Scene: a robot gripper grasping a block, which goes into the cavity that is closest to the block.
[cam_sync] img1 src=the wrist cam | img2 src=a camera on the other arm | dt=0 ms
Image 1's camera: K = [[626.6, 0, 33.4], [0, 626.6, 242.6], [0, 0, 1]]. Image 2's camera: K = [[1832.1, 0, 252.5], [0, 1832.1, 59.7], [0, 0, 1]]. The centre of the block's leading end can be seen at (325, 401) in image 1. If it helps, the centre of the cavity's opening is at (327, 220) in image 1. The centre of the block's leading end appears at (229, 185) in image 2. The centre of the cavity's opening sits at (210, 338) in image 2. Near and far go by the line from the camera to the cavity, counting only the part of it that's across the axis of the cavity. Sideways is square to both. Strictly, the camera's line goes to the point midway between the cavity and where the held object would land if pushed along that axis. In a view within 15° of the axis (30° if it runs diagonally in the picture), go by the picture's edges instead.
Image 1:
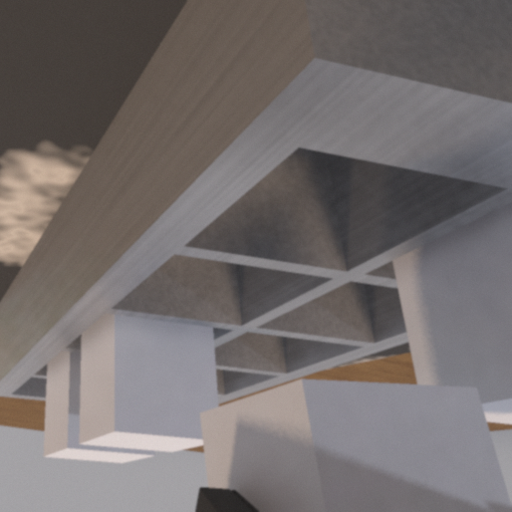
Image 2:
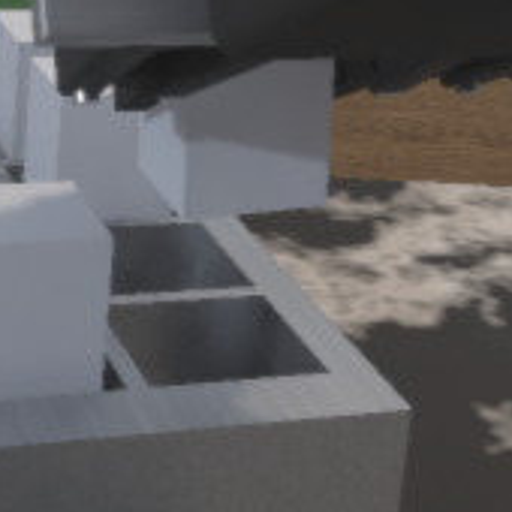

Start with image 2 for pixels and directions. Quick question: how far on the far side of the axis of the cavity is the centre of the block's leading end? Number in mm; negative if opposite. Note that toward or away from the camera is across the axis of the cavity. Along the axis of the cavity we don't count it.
4.3
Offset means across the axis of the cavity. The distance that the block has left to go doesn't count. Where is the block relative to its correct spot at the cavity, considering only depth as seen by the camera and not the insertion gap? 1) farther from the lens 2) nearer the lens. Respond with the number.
1
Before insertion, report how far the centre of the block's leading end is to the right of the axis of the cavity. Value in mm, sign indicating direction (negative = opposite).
0.9
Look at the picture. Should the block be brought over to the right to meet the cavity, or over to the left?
left
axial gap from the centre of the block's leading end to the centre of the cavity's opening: 29.4 mm
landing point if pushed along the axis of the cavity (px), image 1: (300, 227)
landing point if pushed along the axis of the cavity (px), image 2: (215, 329)
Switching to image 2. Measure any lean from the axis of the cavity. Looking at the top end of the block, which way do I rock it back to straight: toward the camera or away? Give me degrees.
Away from the camera, 2°
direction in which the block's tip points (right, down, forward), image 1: [-0.01, -0.91, 0.41]
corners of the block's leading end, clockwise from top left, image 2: (137, 165), (272, 152), (326, 205), (183, 220)
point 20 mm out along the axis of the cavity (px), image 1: (345, 337)
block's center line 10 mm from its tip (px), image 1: (338, 471)
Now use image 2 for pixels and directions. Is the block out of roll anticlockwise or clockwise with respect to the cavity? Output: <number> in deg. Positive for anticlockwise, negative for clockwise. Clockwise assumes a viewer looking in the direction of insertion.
0
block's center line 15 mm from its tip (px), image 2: (232, 109)
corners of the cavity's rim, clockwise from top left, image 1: (183, 246), (298, 147), (508, 188), (346, 271)
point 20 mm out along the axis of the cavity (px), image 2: (219, 240)
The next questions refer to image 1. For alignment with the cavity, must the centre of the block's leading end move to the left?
no
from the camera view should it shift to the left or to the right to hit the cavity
to the right
